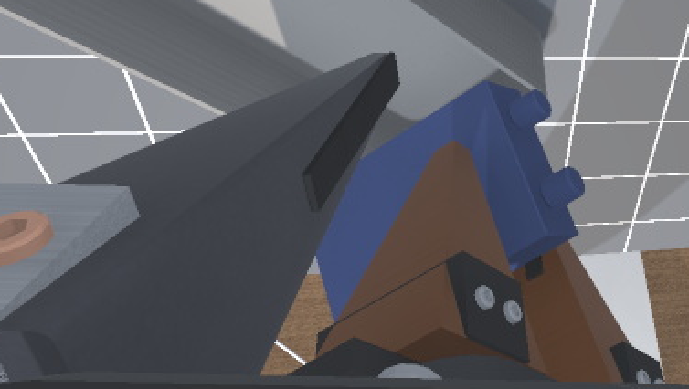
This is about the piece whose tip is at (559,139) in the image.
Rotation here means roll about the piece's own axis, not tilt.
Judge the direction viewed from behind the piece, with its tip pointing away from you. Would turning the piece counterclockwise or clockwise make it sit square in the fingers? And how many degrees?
Counterclockwise, 25°
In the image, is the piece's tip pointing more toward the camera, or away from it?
Toward
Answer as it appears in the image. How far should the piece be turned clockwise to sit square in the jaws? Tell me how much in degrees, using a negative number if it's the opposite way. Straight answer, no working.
25
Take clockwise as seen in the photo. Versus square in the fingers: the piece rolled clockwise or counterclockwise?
Counterclockwise
